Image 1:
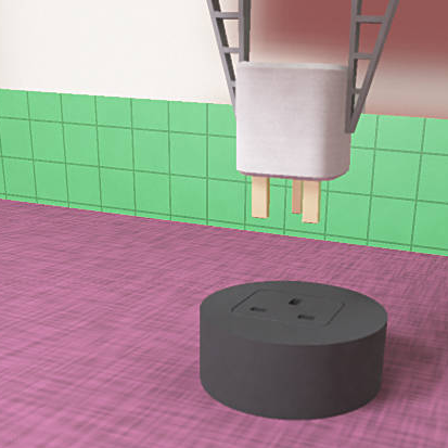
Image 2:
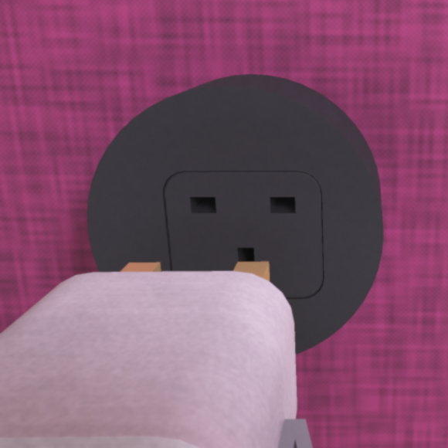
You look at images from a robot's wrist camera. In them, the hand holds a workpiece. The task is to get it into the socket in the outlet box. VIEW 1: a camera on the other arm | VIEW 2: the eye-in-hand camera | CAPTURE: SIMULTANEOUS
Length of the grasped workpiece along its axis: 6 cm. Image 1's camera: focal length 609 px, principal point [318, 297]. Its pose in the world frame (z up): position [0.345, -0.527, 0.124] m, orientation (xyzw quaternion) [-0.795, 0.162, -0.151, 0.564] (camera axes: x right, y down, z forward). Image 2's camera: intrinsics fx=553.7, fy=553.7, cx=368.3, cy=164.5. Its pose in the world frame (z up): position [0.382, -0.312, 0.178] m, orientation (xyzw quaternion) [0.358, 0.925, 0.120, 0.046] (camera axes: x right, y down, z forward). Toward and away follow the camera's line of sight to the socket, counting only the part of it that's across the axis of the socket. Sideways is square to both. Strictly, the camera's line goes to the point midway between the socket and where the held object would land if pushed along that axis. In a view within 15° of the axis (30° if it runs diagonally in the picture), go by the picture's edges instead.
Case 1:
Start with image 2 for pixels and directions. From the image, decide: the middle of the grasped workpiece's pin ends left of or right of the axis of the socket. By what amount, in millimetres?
Right, 0.2 mm
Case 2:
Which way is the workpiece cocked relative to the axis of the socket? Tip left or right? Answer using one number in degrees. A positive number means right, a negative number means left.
-0.3
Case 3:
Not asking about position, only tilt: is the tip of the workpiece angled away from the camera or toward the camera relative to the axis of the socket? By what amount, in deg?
Away, 1.6 degrees
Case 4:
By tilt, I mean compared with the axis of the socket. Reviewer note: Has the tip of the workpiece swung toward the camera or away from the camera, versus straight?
The tip has swung 1.6° away from the camera.
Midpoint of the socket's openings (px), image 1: [289, 306]
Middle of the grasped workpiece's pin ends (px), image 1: [293, 215]
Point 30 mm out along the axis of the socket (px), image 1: [292, 241]
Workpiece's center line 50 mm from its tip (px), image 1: [295, 91]
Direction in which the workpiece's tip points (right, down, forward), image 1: [-0.03, 0.94, 0.33]
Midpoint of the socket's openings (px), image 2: [245, 237]
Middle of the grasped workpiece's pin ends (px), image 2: [203, 312]
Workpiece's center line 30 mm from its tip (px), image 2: [151, 406]
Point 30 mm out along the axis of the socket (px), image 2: [216, 287]
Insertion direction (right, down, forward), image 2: [0.00, -0.25, 0.97]
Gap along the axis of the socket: 41.1 mm
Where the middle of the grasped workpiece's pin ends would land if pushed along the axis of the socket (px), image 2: [245, 237]
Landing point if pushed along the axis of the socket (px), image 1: [289, 306]
